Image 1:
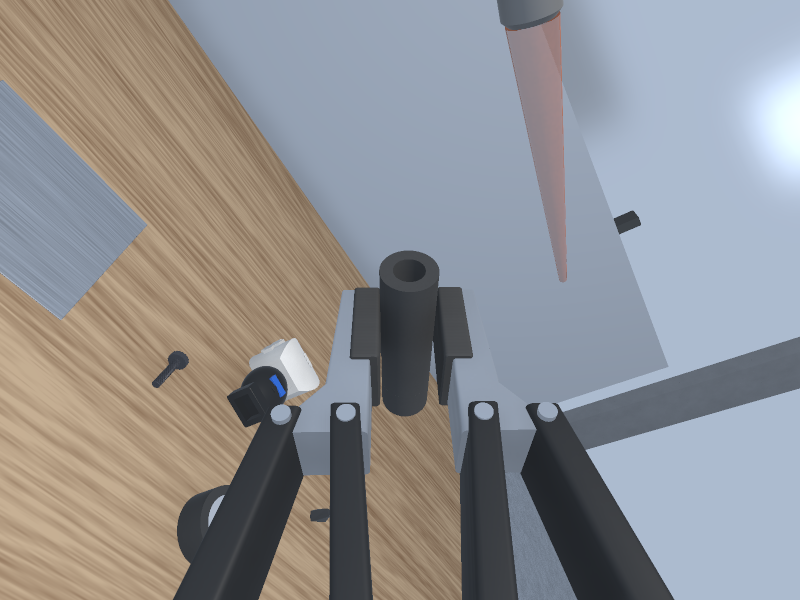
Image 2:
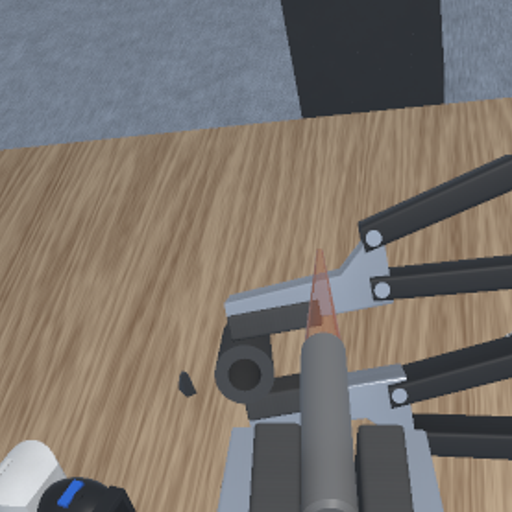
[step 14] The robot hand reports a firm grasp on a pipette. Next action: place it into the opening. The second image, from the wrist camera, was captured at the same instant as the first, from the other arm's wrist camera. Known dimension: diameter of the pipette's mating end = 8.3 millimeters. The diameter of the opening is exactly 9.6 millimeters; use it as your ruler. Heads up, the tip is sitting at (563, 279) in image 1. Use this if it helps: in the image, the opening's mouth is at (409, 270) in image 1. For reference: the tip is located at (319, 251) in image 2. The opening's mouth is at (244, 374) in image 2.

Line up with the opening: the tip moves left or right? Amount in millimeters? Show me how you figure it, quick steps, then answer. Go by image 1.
Tip at (563, 279), opening at (409, 270)
Gap along the axis ≈ 22.0 mm
Pushed straight in, it lands at (540, 342)
Its miss has a component of 141.2 px right
Scale that way ≈ 3.74 px/mm
Offset = 141.2 / 3.74 = 37.8 mm
Answer: 37.8 mm left
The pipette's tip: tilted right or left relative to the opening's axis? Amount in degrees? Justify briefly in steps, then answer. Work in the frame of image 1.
Tip at (563, 279)
50 mm back along its center line: (534, 39)
If it were straight, that would be at (651, 33)
The difference has a component of 111.7 px left
At about 6.87 px/mm, that's 111.7 / 6.87 = 16.3 mm
Its back end leans asin(16.3 / 50) = 19° that way, so its tip points right
Answer: 19° right
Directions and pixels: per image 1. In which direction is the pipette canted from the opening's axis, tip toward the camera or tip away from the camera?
Toward
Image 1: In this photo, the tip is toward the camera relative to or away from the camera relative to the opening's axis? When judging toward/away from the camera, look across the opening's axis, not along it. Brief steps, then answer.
Tip at (563, 279), opening at (409, 270)
Gap along the axis ≈ 22.0 mm
Pushed straight in, it lands at (540, 342)
Its miss has a component of 48.1 px toward the camera
Scale that way ≈ 2.68 px/mm
Offset = 48.1 / 2.68 = 17.9 mm
Answer: Toward
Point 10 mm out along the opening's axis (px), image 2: (244, 381)
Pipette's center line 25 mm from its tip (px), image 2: (321, 293)
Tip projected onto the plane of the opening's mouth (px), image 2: (314, 246)
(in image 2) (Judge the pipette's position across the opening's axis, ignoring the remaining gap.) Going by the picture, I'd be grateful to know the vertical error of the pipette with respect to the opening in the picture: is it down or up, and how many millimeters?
Up, 36.6 mm
